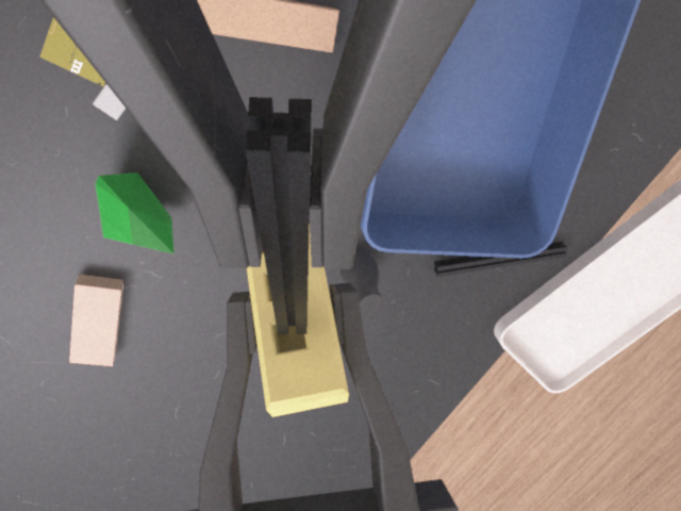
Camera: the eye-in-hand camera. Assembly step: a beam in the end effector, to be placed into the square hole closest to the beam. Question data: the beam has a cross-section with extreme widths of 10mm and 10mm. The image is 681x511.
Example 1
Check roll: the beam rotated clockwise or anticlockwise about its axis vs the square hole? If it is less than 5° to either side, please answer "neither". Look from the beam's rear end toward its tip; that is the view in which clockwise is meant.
clockwise
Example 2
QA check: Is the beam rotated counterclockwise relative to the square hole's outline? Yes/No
No
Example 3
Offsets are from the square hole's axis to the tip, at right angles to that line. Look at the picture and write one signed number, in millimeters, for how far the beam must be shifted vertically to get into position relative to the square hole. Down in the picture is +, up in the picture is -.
+5 mm
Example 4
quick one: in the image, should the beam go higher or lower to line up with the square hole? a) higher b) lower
b
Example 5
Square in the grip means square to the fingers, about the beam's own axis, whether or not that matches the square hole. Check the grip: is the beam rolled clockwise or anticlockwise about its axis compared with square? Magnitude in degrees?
1° anticlockwise
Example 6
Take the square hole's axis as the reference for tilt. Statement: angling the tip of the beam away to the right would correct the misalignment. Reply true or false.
true
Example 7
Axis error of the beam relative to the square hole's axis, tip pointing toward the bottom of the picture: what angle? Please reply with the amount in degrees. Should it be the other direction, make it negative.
0
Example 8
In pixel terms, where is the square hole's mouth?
(289, 335)
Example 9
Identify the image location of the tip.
(292, 320)
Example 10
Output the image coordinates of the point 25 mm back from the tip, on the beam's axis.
(291, 298)
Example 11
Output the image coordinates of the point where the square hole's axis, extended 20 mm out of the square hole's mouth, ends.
(284, 321)
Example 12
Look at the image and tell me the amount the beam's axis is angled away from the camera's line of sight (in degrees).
15
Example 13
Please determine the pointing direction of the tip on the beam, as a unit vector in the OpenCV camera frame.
[-0.07, 0.39, 0.92]
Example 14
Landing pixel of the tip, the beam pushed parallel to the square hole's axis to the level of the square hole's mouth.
(293, 322)
